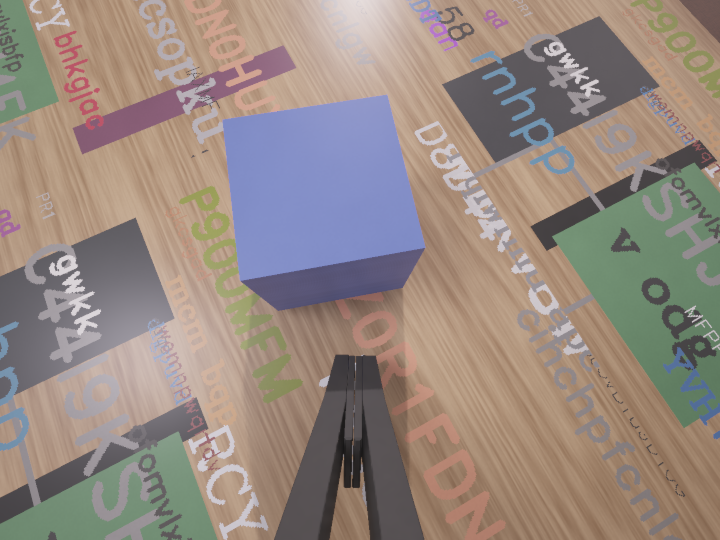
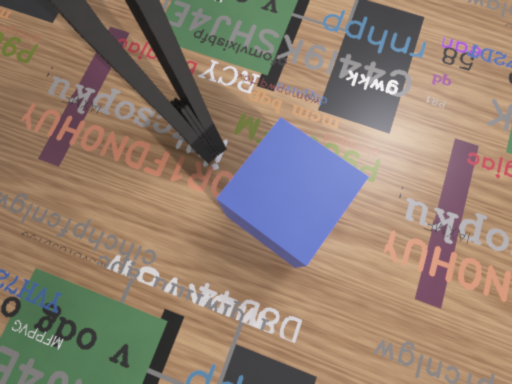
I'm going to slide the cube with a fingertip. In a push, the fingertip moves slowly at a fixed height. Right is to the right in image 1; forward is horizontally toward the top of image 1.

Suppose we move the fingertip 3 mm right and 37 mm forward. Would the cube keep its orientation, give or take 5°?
No
